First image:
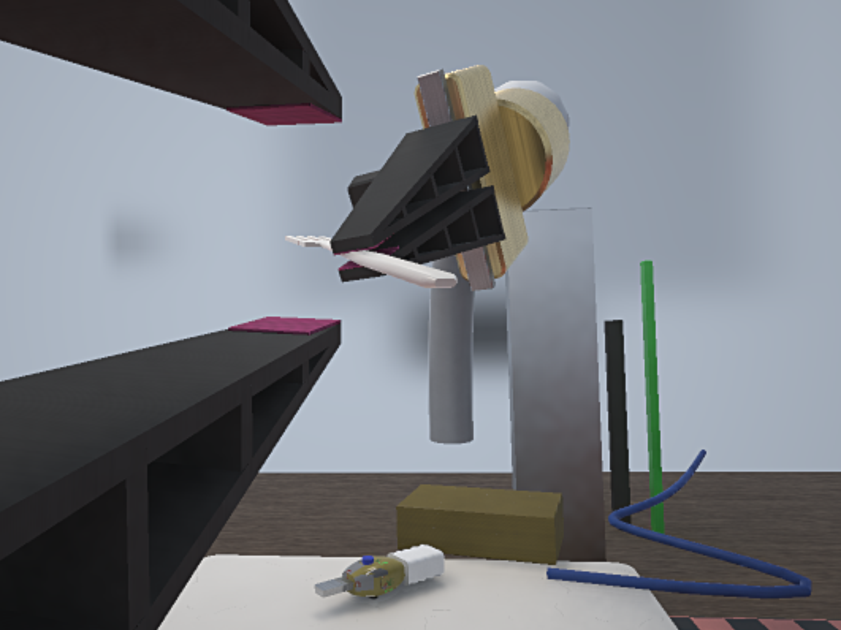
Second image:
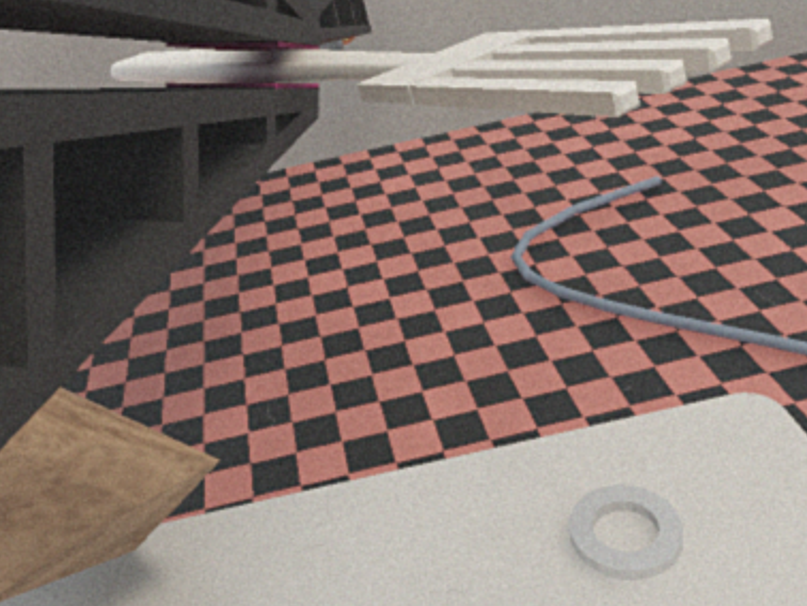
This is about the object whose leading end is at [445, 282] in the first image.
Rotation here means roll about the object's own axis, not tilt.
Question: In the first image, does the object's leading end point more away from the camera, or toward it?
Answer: toward
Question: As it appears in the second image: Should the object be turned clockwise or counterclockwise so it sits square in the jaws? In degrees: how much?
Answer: clockwise, 19 degrees
